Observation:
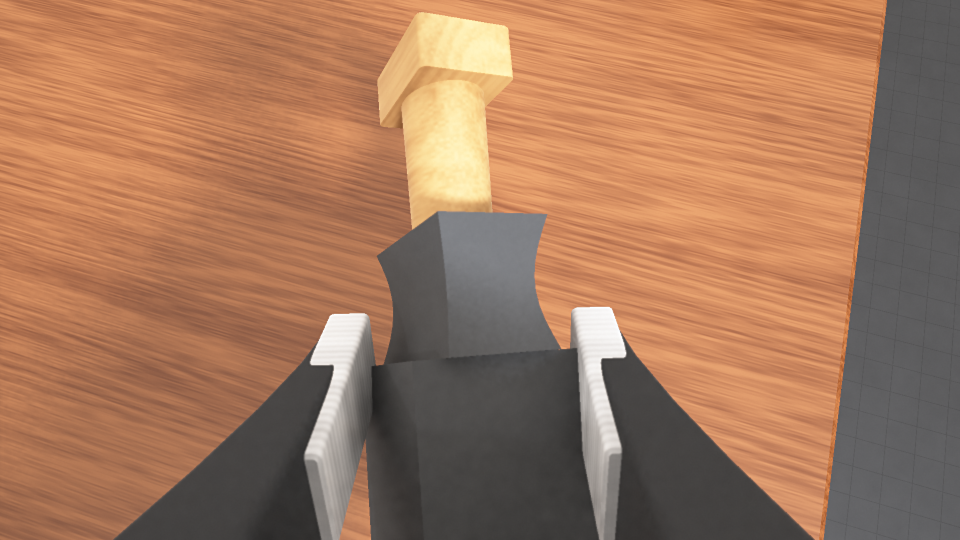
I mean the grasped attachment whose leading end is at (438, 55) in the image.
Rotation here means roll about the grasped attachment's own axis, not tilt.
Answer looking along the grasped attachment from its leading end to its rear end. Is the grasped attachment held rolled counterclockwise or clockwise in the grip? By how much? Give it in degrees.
counterclockwise, 26°
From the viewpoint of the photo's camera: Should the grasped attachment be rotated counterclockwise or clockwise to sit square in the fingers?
counterclockwise
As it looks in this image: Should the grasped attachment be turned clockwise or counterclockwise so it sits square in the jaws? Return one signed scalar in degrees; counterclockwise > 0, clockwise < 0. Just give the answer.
+26
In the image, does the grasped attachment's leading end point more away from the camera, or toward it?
away
